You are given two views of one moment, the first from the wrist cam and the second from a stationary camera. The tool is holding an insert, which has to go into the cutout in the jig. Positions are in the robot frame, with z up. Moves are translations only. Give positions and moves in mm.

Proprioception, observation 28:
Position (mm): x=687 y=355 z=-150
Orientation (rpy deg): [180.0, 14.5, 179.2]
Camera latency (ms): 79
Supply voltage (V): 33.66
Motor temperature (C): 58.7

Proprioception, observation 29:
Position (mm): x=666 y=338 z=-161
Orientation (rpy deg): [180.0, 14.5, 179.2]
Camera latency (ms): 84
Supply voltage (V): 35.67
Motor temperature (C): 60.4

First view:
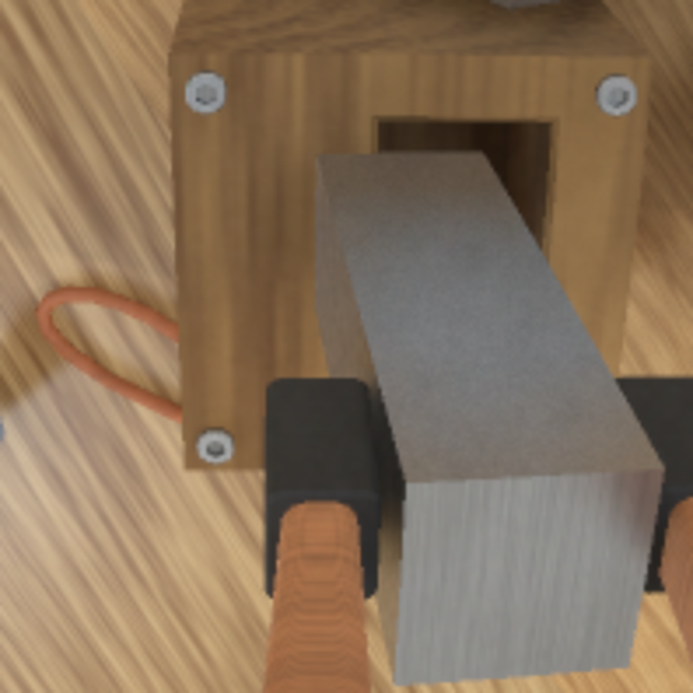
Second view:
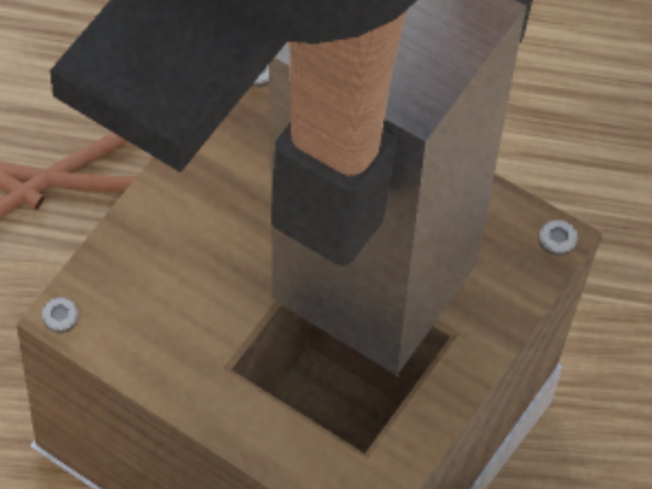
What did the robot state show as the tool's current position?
x=666 y=338 z=-161
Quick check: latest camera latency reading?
84 ms
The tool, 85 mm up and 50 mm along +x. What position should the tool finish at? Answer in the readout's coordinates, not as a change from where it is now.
x=716 y=338 z=-76
